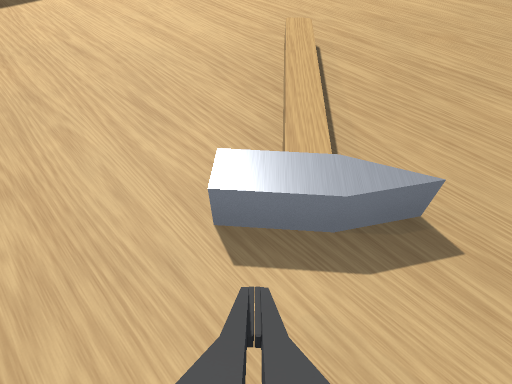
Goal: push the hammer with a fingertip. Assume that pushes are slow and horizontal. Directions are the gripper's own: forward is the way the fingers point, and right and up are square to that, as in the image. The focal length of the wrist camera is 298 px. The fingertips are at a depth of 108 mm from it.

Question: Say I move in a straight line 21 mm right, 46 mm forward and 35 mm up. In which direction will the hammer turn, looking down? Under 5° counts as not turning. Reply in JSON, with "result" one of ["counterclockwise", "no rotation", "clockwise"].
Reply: {"result": "no rotation"}

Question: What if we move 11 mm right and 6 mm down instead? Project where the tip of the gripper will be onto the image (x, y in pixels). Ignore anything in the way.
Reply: [285, 305]

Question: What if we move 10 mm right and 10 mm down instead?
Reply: [281, 317]
